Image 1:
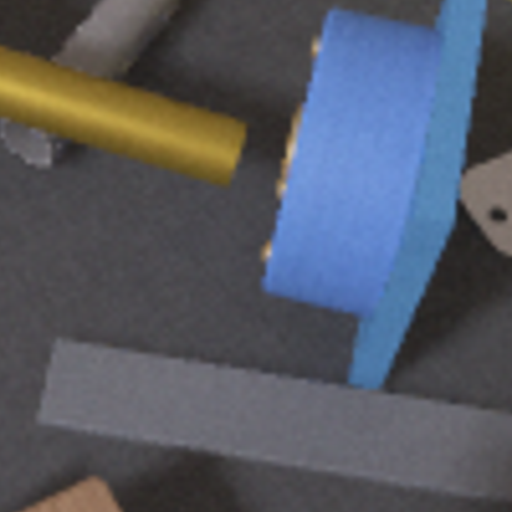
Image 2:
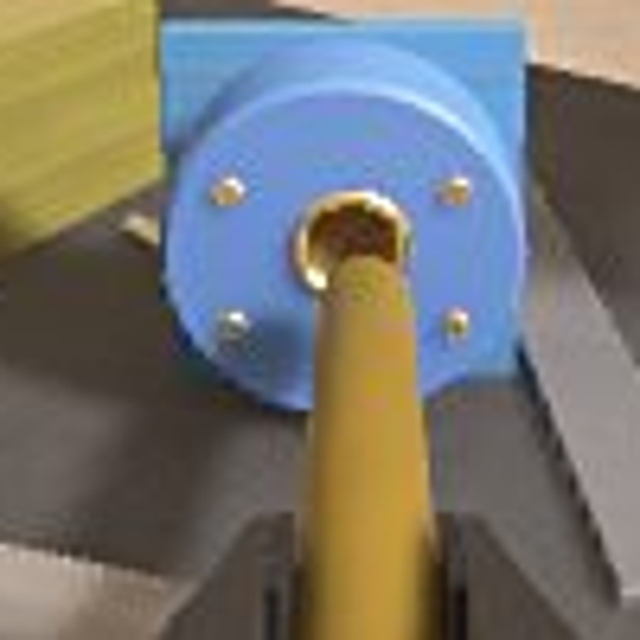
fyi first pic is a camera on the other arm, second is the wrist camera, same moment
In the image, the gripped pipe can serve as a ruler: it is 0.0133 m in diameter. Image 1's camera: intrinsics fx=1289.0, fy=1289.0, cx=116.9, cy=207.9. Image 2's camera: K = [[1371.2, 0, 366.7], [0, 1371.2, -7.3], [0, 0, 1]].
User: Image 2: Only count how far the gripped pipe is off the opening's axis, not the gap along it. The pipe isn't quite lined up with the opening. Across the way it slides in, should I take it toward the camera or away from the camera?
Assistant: toward

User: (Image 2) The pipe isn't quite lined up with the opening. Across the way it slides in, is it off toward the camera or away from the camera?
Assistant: away

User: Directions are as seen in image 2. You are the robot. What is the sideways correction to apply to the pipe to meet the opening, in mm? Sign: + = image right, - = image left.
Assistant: -1.9 mm

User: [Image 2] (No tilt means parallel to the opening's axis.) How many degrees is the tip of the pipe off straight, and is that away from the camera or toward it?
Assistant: 7°, away from the camera

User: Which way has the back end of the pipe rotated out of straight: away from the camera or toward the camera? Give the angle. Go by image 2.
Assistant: Toward the camera, 7°
